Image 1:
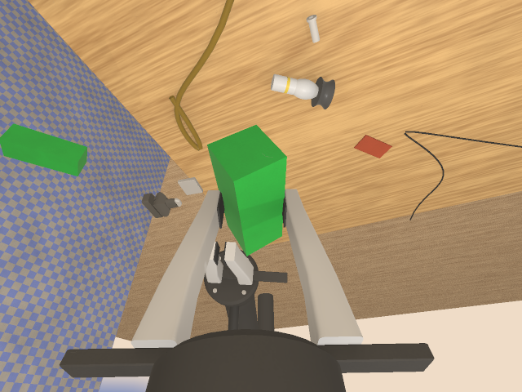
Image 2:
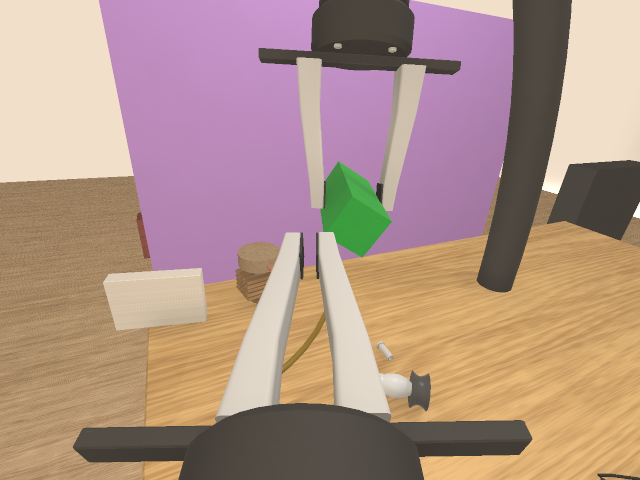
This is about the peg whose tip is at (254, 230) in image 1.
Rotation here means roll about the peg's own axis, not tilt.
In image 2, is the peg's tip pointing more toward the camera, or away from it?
Toward
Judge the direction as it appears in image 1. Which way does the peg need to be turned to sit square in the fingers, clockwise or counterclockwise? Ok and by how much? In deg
31° clockwise
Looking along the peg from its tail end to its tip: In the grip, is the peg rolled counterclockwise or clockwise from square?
Counterclockwise
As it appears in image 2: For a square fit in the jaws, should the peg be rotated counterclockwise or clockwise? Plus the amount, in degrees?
31° counterclockwise
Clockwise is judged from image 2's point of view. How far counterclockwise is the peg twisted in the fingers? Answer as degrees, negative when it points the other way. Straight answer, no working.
-31
